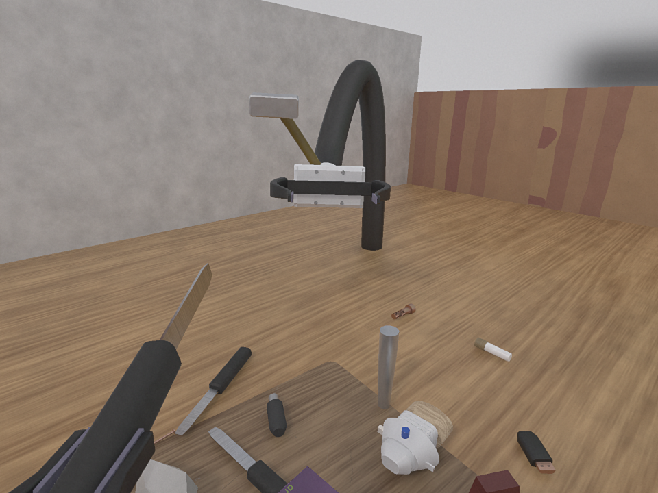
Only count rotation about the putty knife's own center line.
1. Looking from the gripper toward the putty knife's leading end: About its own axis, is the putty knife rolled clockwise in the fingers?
No
